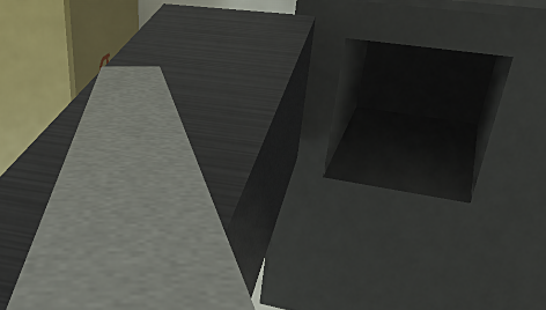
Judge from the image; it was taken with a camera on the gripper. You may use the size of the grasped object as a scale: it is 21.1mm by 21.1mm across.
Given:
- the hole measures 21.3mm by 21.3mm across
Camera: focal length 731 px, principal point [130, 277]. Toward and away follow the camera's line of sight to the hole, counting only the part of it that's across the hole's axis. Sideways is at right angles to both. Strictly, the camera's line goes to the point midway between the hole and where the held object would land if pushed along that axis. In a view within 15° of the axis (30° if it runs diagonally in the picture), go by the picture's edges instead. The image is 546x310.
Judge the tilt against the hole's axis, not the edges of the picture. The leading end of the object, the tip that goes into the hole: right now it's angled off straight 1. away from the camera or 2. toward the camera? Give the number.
2
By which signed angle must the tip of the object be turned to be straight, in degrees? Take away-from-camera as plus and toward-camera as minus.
+2°
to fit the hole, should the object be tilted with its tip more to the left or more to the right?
right
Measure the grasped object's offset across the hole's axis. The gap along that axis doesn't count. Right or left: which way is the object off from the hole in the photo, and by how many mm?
Left, 24.6 mm
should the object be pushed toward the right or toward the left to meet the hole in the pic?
toward the right
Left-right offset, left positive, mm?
24.6 mm
